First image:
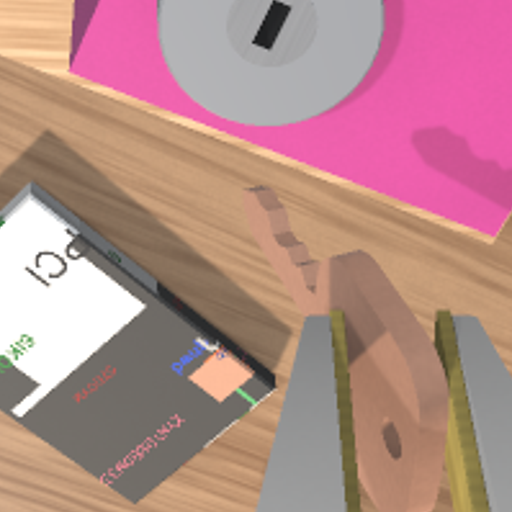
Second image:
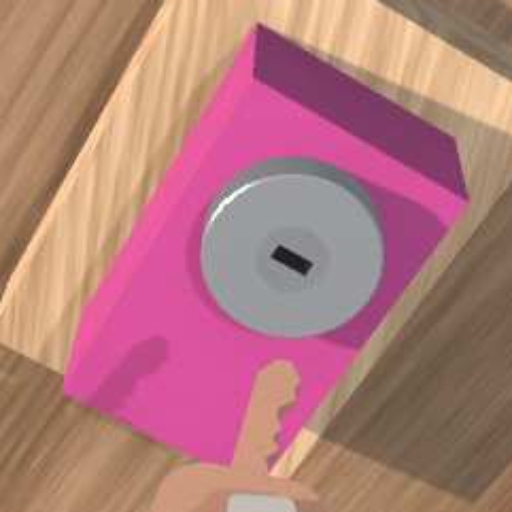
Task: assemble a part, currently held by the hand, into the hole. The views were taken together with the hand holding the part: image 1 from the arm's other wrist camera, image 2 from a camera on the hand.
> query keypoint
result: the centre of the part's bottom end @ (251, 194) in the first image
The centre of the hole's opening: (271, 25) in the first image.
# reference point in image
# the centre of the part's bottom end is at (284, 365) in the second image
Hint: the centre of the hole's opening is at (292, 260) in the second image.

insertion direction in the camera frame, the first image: [-0.07, -0.55, 0.83]
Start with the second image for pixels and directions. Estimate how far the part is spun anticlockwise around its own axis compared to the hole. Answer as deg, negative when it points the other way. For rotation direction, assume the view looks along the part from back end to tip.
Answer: 25
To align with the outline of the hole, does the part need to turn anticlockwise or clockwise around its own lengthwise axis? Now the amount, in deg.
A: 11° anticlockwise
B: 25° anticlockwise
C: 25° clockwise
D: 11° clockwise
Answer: C
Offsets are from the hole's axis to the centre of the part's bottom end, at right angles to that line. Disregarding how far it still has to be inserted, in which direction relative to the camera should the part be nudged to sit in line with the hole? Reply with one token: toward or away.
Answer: away
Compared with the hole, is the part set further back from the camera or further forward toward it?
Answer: Further forward
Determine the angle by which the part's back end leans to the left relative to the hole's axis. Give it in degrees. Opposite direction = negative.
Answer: 11
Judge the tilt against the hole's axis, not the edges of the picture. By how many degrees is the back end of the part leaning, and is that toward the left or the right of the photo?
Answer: 11°, toward the left.
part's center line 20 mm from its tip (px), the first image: (327, 311)
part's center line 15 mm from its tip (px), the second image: (260, 449)
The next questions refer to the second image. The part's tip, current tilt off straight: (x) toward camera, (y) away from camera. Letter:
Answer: x
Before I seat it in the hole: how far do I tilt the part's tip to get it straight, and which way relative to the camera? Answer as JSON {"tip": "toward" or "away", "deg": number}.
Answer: {"tip": "away", "deg": 18}
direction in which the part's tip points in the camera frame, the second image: [0.23, -0.77, 0.59]
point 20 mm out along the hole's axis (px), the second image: (291, 320)
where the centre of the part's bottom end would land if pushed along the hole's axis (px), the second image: (287, 229)
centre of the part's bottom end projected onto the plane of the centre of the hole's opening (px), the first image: (230, 36)
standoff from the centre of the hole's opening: 42.6 mm
